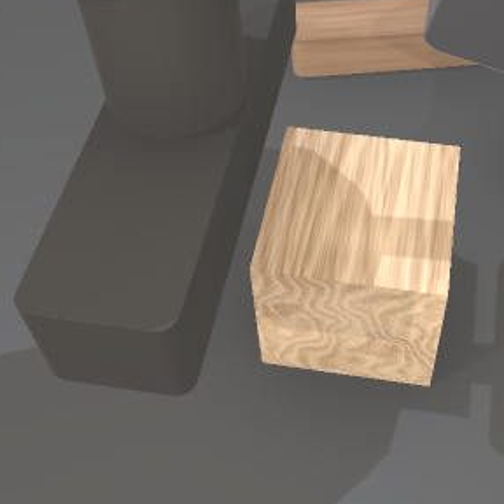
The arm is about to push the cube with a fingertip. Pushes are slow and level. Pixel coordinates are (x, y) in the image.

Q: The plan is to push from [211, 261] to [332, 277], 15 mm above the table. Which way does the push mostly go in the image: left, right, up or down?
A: right

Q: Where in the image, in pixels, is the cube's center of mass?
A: [358, 257]

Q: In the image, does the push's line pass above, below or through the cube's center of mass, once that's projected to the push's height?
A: Through it

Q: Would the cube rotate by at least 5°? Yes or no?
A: No
